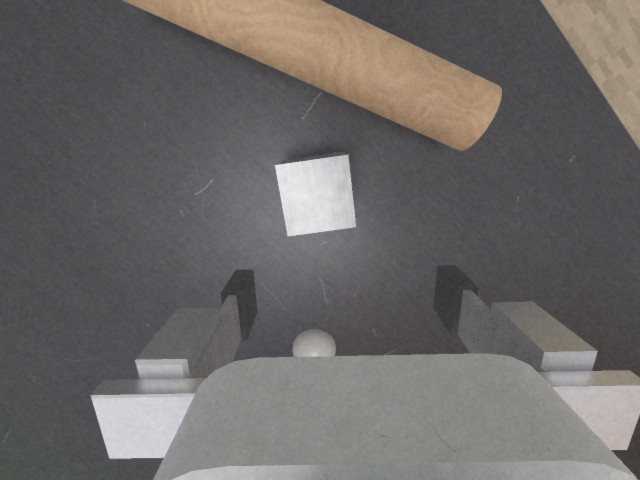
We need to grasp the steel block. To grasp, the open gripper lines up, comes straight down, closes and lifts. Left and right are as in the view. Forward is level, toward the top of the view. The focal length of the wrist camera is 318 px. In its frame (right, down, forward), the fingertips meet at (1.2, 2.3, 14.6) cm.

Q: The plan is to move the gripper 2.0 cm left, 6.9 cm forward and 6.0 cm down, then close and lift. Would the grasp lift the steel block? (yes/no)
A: no

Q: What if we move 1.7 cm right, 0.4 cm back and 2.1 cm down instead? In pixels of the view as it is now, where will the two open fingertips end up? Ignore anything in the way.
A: (296, 280) and (453, 277)

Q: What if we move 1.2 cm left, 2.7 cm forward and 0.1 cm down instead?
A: (226, 235) and (413, 231)
